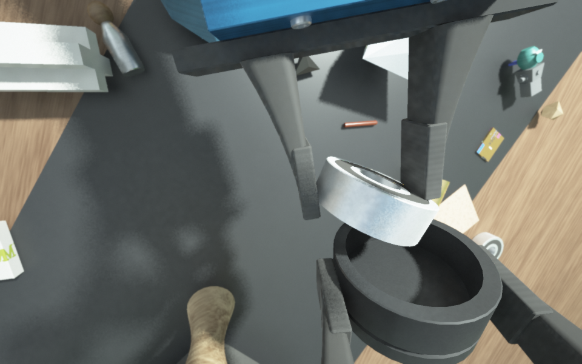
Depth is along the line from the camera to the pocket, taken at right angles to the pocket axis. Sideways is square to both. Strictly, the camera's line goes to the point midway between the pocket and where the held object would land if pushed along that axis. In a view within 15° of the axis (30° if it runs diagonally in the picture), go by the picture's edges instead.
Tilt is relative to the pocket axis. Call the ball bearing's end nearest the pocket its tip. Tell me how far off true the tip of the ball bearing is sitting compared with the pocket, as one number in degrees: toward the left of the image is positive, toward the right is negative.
18°
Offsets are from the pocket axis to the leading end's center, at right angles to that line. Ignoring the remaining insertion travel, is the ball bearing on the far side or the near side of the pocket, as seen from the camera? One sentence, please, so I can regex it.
It is on the far side.
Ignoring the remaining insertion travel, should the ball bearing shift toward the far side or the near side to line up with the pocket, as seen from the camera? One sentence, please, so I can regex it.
It should shift toward the near side.
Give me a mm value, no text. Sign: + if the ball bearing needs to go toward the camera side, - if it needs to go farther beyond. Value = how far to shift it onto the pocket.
6.0
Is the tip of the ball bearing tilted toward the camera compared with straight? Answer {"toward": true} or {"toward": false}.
{"toward": true}
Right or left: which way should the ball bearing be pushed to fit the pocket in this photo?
It should be pushed to the right.
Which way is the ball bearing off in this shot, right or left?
It's off to the left.
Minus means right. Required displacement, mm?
-16.8 mm
